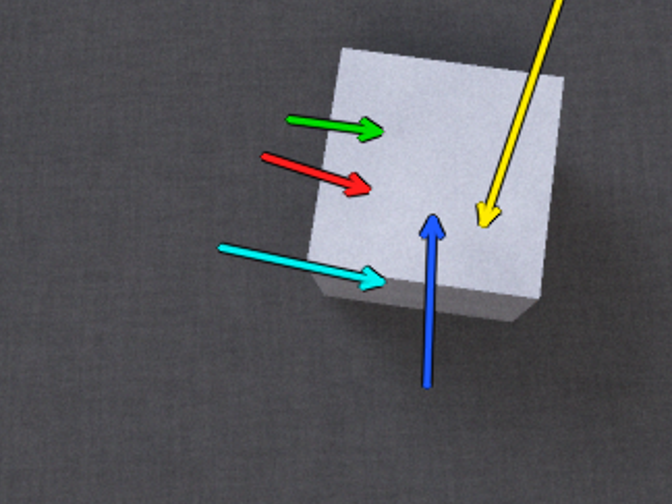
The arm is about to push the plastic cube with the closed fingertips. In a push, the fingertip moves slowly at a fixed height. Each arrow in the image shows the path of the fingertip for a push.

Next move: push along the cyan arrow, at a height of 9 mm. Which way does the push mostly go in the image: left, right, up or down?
right

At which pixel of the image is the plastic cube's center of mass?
[433, 195]

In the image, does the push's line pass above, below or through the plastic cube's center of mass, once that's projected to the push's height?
Below it

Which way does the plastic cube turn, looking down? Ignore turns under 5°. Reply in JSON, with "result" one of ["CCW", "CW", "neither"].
{"result": "CCW"}
